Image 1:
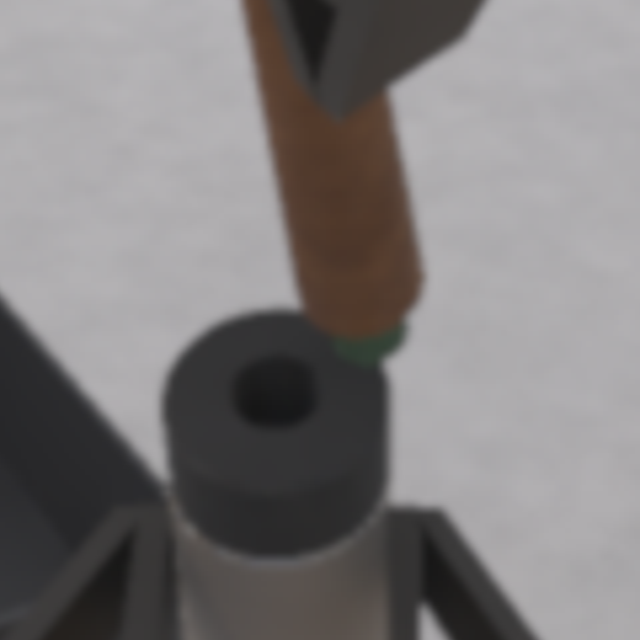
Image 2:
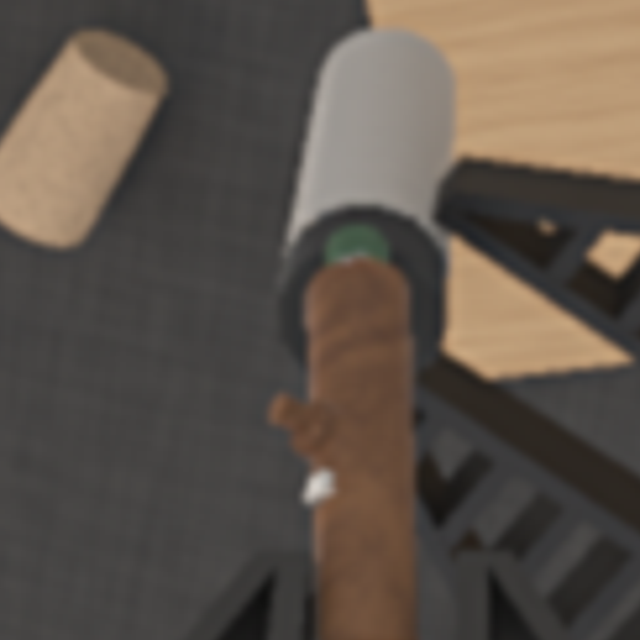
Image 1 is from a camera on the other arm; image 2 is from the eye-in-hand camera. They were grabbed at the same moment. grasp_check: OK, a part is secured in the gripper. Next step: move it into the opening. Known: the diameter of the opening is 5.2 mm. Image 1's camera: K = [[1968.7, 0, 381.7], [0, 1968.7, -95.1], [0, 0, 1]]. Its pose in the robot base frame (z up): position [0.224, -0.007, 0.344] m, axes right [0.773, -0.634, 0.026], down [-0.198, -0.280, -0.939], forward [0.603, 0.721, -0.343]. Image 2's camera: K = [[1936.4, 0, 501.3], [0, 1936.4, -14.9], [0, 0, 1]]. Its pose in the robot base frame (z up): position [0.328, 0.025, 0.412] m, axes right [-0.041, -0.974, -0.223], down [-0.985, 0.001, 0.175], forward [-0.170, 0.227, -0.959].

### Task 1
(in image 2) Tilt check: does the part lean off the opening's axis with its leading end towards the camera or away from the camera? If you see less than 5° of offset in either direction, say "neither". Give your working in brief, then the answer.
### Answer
Leading end at (356, 248)
30 mm back along its center line: (366, 572)
If it were straight, that would be at (323, 506)
The difference has a component of 67.0 px away from the camera
At about 13.94 px/mm, that's 67.0 / 13.94 = 4.8 mm
Its tail end leans asin(4.8 / 30) = 9° that way, so its leading end points towards the camera
Answer: Towards
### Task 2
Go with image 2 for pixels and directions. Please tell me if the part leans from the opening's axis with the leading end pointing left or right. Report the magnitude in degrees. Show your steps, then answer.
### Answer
Leading end at (356, 248)
30 mm back along its center line: (366, 572)
If it were straight, that would be at (323, 506)
The difference has a component of 51.0 px right
At about 17.01 px/mm, that's 51.0 / 17.01 = 3.0 mm
Its tail end leans asin(3.0 / 30) = 6° that way, so its leading end points left
Answer: 6° left
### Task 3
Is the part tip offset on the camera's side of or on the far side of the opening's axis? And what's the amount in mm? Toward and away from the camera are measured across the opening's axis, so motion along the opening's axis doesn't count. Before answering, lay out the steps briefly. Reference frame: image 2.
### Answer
Image 2: leading end at (356, 248), opening at (361, 321)
Image 1: leading end at (370, 331), opening at (276, 392)
Let g be the gap along the axis, d the offset away from image 2's camera, and s the offset to the right in image 2
s ≈ -1.0 mm
In image 2 it looks -5.1 mm out along the axis: 0.53 g + 0.85 d + 0.01 s = -5.1
In image 1 it looks 3.0 mm out along the axis: 0.63 g - 0.3 d - 0.72 s = 3.0
Solving: g = 0.6 mm, d = -6.4 mm
Answer: 6.4 mm to the camera's side
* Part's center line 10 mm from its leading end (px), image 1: (351, 232)
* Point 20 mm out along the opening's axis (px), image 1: (262, 129)
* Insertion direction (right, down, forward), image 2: [-0.01, -0.37, 0.93]
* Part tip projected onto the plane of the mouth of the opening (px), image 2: (357, 245)
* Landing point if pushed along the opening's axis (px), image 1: (370, 337)
